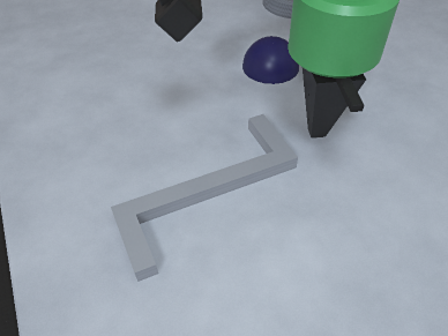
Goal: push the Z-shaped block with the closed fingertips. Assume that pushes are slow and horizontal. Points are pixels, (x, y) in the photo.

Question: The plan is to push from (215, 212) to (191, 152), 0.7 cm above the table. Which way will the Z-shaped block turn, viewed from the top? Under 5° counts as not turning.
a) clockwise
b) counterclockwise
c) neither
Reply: a
